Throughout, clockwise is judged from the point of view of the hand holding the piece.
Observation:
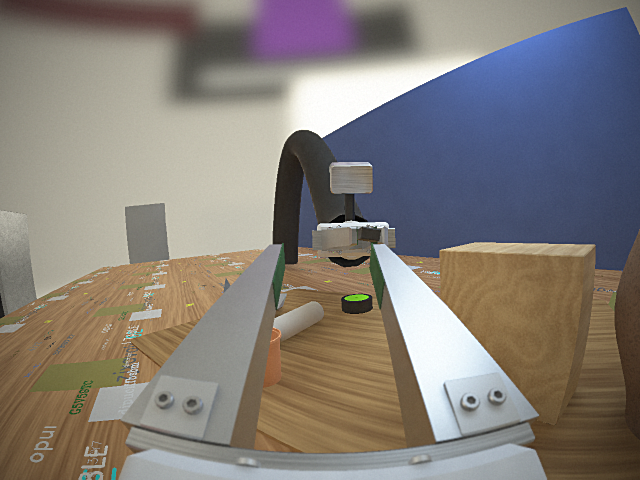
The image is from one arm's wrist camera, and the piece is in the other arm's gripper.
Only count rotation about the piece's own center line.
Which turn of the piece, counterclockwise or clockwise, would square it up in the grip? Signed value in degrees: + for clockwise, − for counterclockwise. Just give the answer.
10
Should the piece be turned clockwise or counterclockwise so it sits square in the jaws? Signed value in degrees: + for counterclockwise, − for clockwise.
-10
